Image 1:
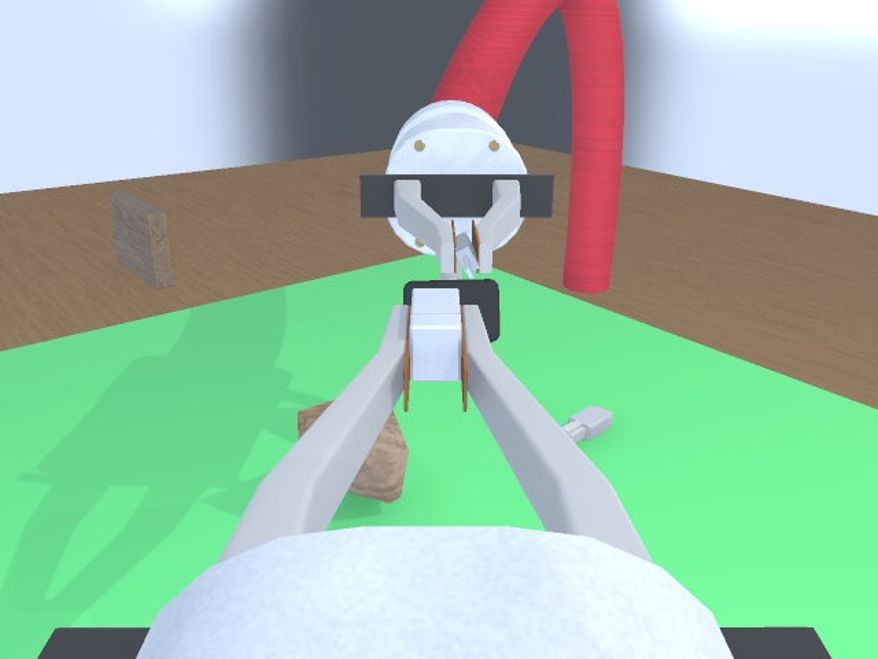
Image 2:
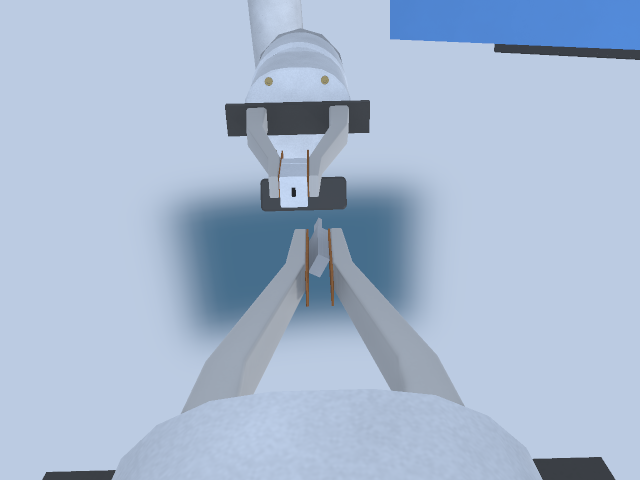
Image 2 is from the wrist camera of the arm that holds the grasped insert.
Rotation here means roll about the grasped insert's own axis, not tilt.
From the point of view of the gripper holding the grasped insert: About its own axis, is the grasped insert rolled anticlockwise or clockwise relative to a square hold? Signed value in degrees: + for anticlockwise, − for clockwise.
-28

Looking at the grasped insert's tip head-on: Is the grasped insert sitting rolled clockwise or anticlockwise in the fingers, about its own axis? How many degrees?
28° anticlockwise

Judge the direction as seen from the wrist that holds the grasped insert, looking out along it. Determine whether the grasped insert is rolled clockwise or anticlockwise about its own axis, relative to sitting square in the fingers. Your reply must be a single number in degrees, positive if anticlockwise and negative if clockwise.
-28
